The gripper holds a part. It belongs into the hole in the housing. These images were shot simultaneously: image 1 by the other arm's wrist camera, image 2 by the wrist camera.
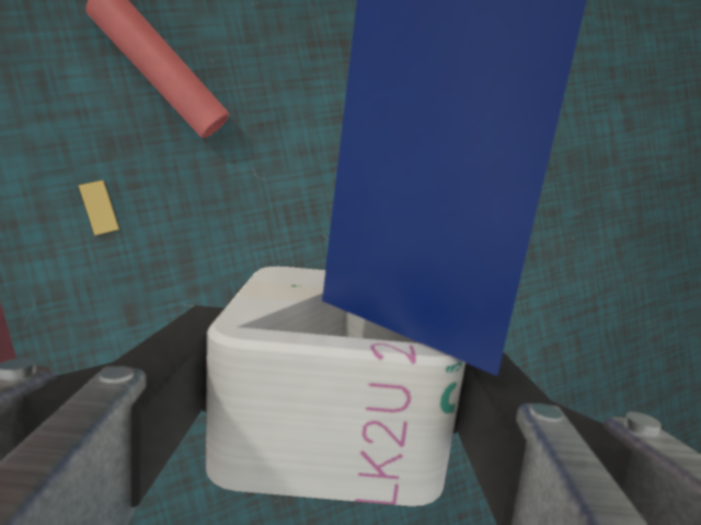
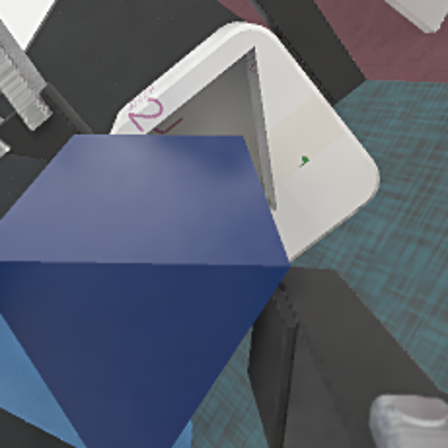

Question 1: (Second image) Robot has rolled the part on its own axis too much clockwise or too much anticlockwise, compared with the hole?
clockwise
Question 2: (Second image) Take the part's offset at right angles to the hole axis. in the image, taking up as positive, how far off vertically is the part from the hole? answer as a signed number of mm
-11.2 mm
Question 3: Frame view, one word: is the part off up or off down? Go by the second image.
down
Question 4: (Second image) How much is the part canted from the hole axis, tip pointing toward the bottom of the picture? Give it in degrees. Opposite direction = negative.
-1
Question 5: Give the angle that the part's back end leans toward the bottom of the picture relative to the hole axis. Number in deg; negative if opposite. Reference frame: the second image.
1
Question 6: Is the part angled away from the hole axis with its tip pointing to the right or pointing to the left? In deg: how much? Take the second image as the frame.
2° right
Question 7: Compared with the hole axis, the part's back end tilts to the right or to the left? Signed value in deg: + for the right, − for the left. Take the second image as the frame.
-2
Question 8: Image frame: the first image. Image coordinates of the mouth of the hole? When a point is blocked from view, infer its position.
(344, 314)
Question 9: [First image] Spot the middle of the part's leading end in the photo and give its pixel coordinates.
(427, 320)
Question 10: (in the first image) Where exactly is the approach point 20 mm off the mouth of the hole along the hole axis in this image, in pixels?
(352, 227)
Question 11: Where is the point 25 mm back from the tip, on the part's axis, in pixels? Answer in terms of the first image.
(448, 210)
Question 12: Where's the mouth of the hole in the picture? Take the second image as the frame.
(217, 139)
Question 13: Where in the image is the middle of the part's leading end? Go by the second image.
(157, 182)
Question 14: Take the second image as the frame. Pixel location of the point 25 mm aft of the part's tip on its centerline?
(153, 207)
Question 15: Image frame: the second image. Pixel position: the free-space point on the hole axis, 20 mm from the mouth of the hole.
(223, 153)
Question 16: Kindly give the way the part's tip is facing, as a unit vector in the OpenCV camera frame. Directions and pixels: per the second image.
[0.07, -0.20, 0.98]
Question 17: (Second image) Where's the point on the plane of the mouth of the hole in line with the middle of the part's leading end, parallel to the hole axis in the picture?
(157, 181)
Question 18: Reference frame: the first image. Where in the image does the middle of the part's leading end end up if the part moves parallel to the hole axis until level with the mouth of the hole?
(427, 323)
